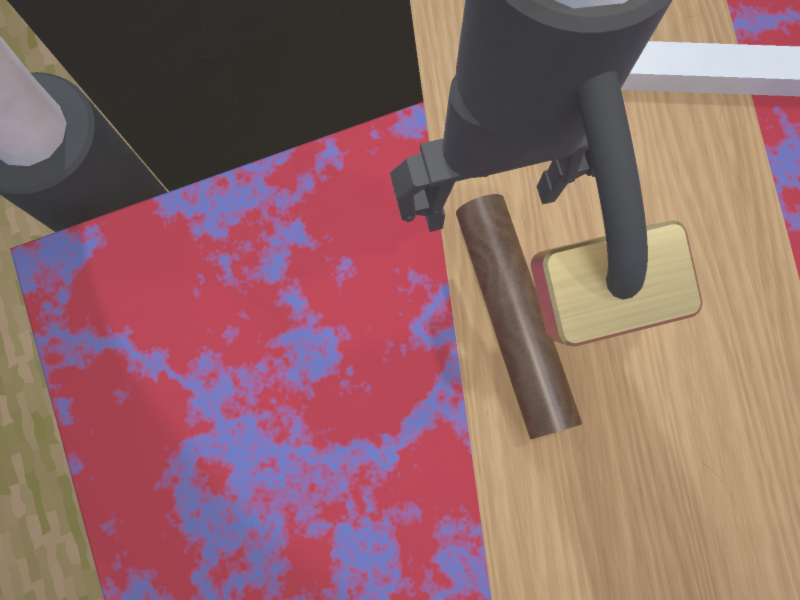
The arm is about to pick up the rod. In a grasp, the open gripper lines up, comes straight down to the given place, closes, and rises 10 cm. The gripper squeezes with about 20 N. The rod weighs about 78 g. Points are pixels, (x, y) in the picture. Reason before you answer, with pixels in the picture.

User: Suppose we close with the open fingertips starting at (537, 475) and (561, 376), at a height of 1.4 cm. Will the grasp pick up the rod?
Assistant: Way in: a finger hits the rod at (558, 370).
Answer: No
